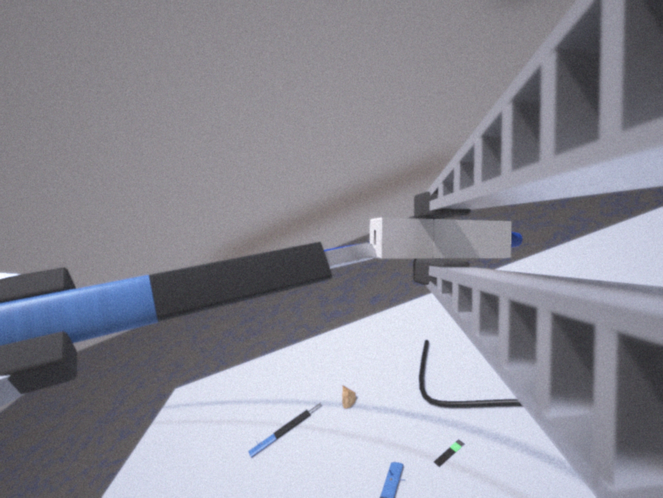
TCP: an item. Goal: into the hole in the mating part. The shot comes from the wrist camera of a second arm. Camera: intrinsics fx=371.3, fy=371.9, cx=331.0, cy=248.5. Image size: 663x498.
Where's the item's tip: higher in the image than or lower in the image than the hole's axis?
lower

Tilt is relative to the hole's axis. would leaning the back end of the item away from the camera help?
yes

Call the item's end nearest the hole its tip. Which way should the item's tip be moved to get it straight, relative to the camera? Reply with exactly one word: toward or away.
toward

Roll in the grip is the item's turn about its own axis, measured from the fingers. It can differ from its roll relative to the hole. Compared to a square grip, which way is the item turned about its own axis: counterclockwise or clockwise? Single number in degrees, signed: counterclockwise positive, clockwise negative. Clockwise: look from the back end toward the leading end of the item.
-23

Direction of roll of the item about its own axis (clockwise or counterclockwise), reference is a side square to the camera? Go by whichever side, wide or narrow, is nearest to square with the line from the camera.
counterclockwise

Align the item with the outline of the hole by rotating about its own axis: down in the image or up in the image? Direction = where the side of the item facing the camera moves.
down

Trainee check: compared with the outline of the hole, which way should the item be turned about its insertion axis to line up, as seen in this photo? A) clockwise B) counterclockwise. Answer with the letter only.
A

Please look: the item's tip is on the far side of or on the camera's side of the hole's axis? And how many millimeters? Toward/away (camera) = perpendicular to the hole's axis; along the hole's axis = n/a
camera's side, 0.3 mm

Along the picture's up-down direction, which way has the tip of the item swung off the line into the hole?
Upward

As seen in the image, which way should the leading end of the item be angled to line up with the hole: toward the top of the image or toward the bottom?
bottom

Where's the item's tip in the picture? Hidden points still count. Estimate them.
[373, 249]

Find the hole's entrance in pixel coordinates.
[374, 238]

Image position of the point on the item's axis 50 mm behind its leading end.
[193, 289]

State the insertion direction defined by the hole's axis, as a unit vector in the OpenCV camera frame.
[0.96, 0.00, 0.27]

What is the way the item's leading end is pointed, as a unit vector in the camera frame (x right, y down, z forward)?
[0.89, -0.18, 0.42]

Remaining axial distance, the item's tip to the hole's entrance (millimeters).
0.6 mm

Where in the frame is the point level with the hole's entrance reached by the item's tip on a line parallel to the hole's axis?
[375, 249]

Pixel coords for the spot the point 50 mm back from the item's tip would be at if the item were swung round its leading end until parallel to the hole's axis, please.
[189, 249]
